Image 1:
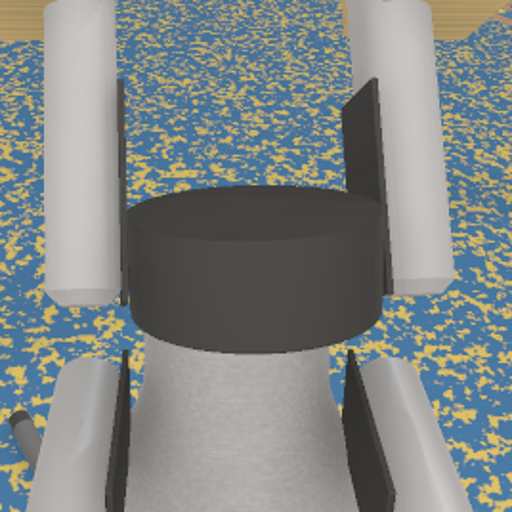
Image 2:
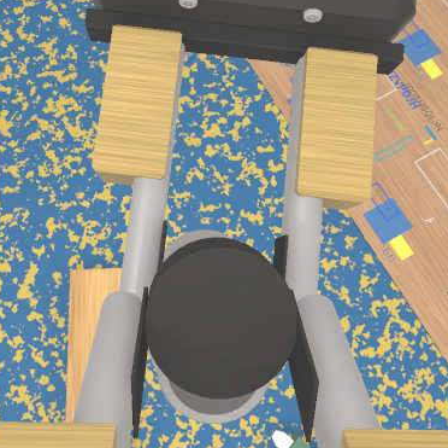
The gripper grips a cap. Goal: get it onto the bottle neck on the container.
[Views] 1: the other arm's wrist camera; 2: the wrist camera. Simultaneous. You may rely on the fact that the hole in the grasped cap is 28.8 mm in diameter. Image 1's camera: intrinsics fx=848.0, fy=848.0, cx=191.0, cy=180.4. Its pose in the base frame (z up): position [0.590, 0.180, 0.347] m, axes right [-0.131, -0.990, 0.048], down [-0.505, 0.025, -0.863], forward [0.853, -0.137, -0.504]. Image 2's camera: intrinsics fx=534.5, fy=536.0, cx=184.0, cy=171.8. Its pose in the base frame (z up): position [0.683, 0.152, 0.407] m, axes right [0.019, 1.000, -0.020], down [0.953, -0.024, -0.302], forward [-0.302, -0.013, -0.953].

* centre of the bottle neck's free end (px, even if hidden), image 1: (236, 288)
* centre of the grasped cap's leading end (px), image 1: (254, 307)
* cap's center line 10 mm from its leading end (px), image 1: (253, 233)
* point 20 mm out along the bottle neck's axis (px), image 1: (238, 156)
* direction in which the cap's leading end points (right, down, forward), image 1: [0.03, 0.98, 0.18]
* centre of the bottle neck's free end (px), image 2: (214, 368)
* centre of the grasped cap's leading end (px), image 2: (216, 305)
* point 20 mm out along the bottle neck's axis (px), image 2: (218, 408)
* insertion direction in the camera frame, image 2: [0.01, -0.04, 1.00]
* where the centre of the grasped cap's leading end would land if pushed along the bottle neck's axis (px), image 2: (215, 302)
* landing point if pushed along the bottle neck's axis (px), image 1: (254, 326)

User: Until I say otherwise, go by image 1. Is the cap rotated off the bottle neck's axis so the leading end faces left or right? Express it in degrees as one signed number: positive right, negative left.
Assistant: 2.0

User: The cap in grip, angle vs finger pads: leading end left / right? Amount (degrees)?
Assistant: right, 2.0°

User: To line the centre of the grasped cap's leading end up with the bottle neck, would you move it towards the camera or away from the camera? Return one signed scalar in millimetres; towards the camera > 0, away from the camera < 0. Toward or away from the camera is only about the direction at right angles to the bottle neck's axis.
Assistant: -16
